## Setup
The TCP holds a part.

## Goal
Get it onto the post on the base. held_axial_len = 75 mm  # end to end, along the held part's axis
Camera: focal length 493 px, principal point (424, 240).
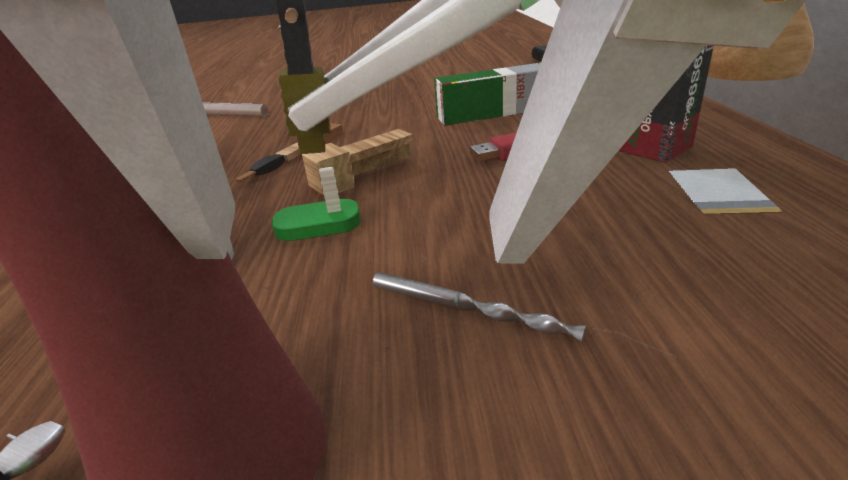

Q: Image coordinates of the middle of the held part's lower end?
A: (312, 150)
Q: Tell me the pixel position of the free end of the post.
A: (326, 168)
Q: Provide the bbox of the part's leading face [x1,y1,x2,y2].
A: [299, 145, 325, 154]
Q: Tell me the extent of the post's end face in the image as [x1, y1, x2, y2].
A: [320, 166, 331, 169]
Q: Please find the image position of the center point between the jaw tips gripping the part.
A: (297, 115)
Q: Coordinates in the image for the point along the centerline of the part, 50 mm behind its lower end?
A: (292, 13)
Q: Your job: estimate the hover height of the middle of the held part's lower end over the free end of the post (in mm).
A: 8.3 mm
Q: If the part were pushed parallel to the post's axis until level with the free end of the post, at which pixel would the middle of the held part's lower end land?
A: (316, 169)
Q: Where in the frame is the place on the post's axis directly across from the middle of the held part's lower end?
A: (322, 148)
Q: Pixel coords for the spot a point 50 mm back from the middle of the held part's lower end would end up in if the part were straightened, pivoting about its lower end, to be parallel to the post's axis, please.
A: (283, 12)
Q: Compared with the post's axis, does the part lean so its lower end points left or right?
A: Left
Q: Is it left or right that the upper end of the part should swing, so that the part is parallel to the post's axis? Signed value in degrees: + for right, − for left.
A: -3
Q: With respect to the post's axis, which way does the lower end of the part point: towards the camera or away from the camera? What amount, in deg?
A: Away, 4 degrees
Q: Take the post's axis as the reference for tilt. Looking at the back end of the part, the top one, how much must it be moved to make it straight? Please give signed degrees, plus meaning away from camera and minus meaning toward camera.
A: +4°
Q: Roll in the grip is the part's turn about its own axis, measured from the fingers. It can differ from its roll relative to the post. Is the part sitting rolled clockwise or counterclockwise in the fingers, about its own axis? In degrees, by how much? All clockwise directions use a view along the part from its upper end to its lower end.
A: Counterclockwise, 3 degrees
